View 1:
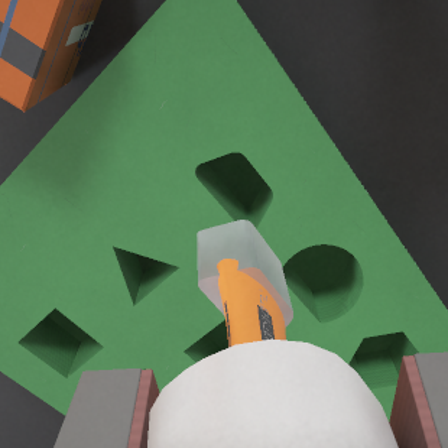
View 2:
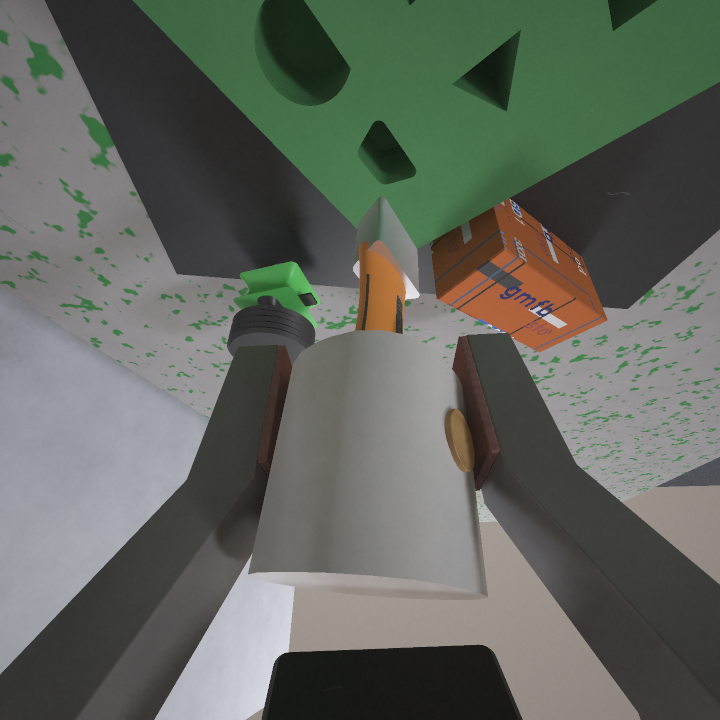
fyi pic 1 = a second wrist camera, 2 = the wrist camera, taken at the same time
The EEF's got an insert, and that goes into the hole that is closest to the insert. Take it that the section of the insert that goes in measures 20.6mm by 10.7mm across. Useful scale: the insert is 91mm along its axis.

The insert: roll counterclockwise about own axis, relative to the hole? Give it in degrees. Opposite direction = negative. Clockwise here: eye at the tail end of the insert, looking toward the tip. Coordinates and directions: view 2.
-5

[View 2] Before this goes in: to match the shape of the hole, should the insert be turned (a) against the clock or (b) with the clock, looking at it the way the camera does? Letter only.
a

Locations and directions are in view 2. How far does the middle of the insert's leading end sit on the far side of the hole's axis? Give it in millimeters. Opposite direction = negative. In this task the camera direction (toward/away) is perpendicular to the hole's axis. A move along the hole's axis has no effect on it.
-1.0

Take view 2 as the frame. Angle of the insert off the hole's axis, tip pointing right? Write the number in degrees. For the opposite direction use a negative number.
+2

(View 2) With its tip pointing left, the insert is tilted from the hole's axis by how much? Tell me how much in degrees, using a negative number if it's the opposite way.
-2

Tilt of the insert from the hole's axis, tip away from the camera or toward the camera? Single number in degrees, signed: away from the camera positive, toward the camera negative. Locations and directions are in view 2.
+5

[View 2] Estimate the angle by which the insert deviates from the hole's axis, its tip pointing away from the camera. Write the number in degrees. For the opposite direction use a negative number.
+5

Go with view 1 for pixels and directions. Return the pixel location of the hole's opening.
[239, 189]

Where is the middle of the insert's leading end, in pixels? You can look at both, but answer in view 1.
[243, 241]

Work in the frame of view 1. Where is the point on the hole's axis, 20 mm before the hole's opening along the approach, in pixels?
[240, 216]

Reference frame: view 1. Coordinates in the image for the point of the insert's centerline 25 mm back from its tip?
[252, 306]

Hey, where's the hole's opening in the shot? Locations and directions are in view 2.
[384, 158]

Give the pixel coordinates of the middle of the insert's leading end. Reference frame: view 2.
[385, 219]

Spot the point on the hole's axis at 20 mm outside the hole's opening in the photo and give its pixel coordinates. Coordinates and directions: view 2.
[385, 195]

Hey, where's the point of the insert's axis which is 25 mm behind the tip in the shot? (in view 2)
[383, 277]

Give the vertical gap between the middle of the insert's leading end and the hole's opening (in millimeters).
32.7

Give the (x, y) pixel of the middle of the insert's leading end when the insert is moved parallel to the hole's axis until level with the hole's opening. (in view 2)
[384, 155]

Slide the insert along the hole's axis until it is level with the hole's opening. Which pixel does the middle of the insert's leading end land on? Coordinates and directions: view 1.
[239, 193]

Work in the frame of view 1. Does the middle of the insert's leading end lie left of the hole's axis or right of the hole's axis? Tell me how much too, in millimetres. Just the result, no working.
0.1 mm right
